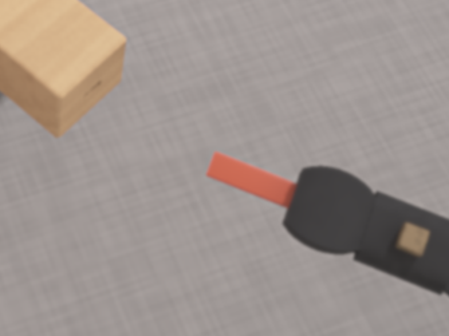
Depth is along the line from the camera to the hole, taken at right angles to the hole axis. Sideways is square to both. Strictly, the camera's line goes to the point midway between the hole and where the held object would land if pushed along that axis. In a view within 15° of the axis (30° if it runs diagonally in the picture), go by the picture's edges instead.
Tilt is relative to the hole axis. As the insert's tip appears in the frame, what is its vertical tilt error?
Tip tilted down
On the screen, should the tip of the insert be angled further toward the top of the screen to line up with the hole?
Yes
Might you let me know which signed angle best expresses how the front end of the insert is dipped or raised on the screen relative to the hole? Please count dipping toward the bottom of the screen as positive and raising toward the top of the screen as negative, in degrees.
+17°
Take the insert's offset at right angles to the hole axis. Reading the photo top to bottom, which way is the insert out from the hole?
Toward the top
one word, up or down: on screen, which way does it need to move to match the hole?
down
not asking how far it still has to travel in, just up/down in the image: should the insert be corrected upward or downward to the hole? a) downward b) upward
a
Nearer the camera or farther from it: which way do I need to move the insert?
Farther from it.
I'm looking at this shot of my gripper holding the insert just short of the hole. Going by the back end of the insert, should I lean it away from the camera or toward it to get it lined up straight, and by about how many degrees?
Toward the camera, 11°
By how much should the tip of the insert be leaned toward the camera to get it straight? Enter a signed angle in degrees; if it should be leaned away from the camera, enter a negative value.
-11°
